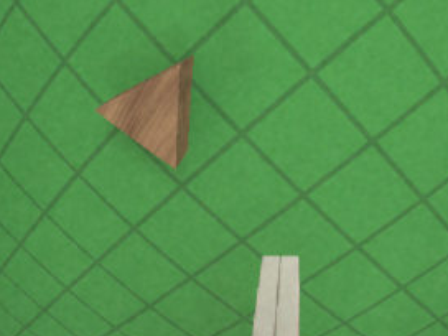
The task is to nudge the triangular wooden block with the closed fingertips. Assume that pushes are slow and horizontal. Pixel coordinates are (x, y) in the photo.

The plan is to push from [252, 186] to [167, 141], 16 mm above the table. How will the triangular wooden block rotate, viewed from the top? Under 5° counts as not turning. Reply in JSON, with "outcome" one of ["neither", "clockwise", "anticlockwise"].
{"outcome": "clockwise"}
